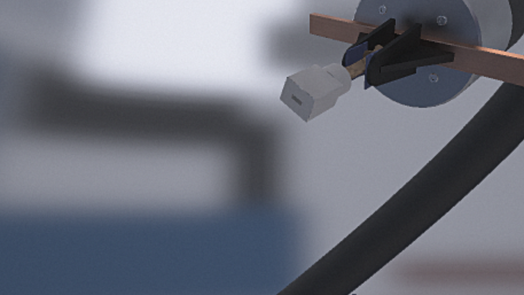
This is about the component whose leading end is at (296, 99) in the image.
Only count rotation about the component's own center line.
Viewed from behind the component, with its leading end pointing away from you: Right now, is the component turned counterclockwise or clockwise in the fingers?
Counterclockwise

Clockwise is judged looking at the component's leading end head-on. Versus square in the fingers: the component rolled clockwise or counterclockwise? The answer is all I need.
Clockwise

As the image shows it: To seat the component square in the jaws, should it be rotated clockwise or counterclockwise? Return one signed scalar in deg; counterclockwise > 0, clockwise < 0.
22
